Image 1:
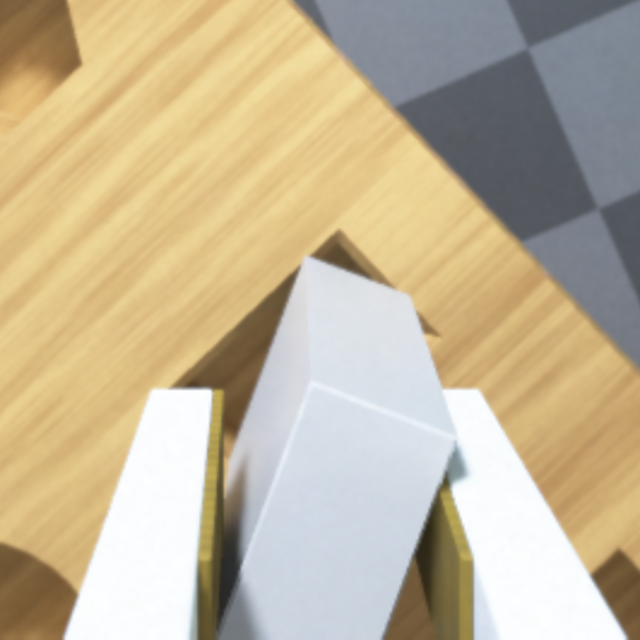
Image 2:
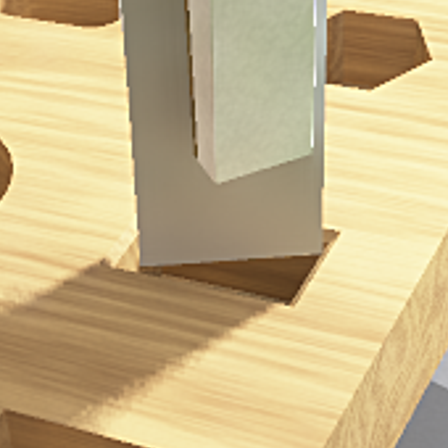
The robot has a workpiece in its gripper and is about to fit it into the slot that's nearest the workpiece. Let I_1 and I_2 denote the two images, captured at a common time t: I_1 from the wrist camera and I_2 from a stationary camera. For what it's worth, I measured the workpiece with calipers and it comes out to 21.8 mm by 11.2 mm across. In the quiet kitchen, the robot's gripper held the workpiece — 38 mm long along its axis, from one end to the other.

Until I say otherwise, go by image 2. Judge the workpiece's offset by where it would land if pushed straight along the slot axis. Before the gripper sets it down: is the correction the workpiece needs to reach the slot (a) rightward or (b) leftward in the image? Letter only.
b

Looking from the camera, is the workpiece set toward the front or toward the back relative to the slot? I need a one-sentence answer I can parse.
It is set toward the front.

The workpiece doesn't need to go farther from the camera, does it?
Yes, it does.

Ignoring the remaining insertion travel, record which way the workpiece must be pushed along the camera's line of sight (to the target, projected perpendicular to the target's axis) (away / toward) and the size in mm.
Away, 1.7 mm

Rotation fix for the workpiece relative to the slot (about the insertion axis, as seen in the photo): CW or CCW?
CW

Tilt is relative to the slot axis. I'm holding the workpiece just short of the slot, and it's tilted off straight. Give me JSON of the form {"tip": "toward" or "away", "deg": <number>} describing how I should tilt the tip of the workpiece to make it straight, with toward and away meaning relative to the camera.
{"tip": "away", "deg": 2}

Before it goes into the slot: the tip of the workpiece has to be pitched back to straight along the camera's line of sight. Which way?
Away from the lens

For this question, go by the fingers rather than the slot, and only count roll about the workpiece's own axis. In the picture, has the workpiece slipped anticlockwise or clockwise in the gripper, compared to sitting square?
clockwise
